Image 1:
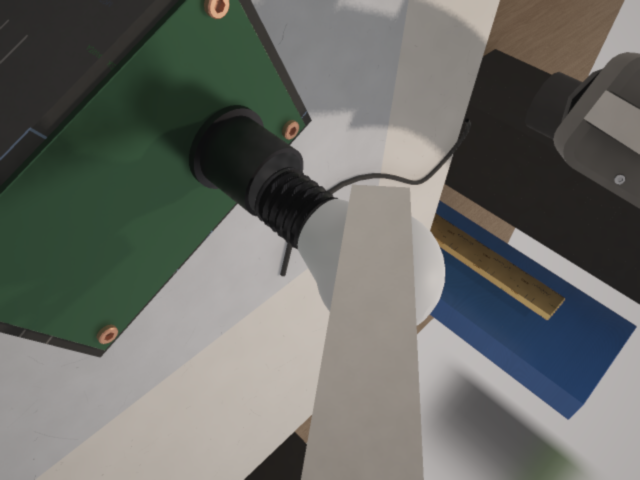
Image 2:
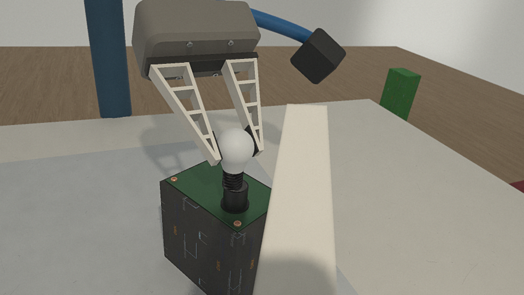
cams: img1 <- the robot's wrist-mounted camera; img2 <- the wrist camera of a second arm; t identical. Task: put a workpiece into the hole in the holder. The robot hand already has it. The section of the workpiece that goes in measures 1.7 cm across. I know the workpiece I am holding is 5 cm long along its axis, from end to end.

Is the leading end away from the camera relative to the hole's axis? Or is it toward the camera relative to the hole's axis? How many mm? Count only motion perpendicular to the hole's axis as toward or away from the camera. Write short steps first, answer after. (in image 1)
Image 1: leading end at (277, 193), hole at (275, 183)
Image 2: leading end at (232, 185), hole at (236, 185)
Let g be the gap along the axis, d the offset away from image 1's camera, and s the offset downward in image 1
s ≈ 1.8 mm
In image 1 it looks 2.0 mm out along the axis: 0.83 g + 0.55 d = 2.0
In image 2 it looks -0.7 mm out along the axis: 0.81 g - 0.49 d + 0.33 s = -0.7
Solving: g = 0.3 mm, d = 3.2 mm
Final answer: 3.2 mm away
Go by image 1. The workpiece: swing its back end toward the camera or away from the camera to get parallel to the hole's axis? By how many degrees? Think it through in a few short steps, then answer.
If it were straight, the workpiece would be seen about 57° from end-on
It's seen about 56° from end-on
Its back end leans 57 - 56 = 1° toward the camera, so its leading end points away from the camera
Final answer: 1 degree away
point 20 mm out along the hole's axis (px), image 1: (331, 225)
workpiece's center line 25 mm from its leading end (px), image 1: (346, 246)
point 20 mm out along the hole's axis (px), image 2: (237, 164)
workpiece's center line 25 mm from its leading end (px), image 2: (234, 159)
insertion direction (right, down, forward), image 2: [-0.10, 0.86, 0.50]
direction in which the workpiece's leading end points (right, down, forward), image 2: [-0.11, 0.87, 0.48]
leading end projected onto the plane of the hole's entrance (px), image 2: (232, 186)
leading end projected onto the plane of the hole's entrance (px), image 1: (276, 192)
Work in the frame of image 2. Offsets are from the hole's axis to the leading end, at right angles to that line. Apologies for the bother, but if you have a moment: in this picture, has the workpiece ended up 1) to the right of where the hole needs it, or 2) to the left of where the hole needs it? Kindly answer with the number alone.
2
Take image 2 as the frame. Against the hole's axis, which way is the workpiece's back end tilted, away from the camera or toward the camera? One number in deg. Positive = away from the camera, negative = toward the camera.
1
